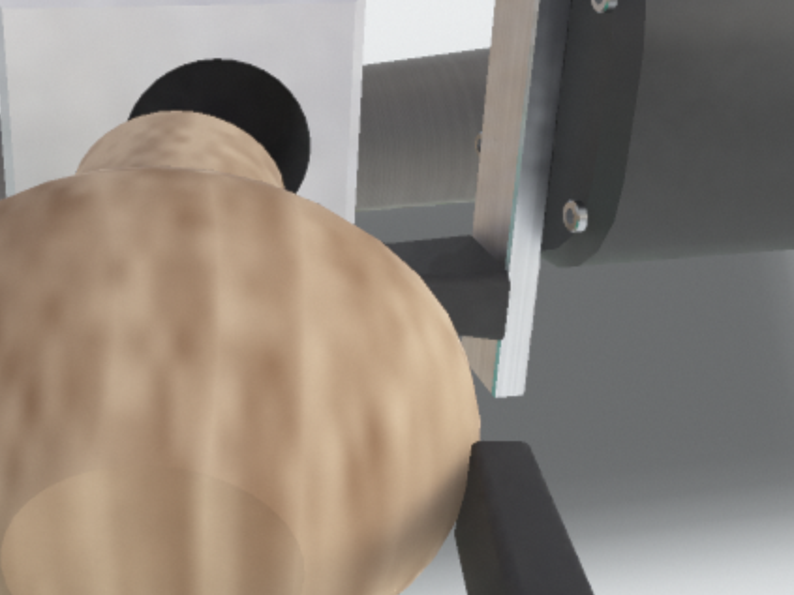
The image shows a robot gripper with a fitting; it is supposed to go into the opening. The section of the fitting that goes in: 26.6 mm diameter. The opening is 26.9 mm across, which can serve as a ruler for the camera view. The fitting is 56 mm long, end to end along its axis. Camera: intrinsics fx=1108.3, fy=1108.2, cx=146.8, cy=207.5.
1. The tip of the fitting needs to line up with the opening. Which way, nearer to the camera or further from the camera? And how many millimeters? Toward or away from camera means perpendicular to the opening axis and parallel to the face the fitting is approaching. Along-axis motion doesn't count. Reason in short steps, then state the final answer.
Tip at [178, 200], opening at [216, 150]
Gap along the axis ≈ 21.9 mm
Pushed straight in, it lands at [177, 143]
Its miss has a component of 9.5 px nearer to the camera
Scale that way ≈ 6.64 px/mm
Offset = 9.5 / 6.64 = 1.4 mm
=> 1.4 mm further
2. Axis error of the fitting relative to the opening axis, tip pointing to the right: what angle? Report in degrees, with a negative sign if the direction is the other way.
3
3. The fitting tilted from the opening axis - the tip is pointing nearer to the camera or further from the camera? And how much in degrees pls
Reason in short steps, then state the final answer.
If it were straight, the fitting would be seen about 22° from end-on
It's seen about 33° from end-on
Its rear end leans 33 - 22 = 11° further from the camera, so its tip points nearer to the camera
=> 11 deg nearer
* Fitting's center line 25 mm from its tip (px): [168, 330]
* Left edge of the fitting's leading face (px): [78, 203]
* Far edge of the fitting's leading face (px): [185, 280]
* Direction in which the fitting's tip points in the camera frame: [0.06, -0.55, 0.83]
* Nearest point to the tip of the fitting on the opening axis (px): [222, 208]
